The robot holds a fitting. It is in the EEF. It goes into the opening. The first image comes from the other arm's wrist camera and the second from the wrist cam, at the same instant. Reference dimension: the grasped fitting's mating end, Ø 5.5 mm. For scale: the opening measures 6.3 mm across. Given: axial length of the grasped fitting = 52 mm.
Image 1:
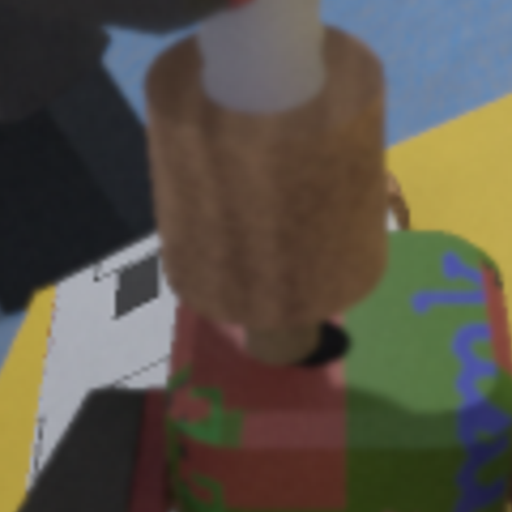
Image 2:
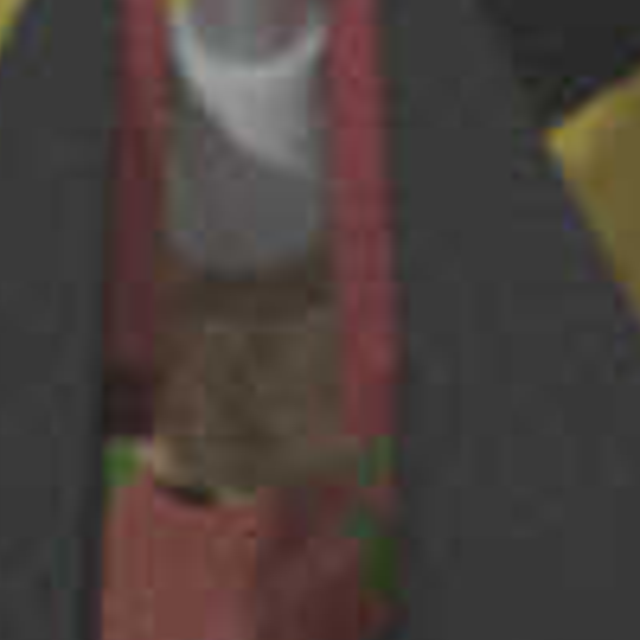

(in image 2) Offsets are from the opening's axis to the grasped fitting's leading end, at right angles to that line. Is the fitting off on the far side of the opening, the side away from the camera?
No
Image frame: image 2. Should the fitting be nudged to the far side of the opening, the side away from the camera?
Yes
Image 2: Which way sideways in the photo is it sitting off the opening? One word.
right
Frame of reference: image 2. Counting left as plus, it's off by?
-2 mm
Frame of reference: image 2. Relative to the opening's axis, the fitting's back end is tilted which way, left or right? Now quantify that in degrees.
right, 2.9°
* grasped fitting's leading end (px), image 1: [280, 341]
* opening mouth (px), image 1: [310, 342]
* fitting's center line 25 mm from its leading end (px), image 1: [262, 54]
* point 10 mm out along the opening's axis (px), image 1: [309, 234]
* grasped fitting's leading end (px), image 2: [242, 470]
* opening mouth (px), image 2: [207, 468]
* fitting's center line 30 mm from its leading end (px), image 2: [247, 130]
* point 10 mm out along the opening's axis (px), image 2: [198, 367]
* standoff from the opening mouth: 1 mm
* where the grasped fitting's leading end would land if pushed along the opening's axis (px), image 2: [243, 478]
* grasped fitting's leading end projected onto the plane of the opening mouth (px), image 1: [280, 349]
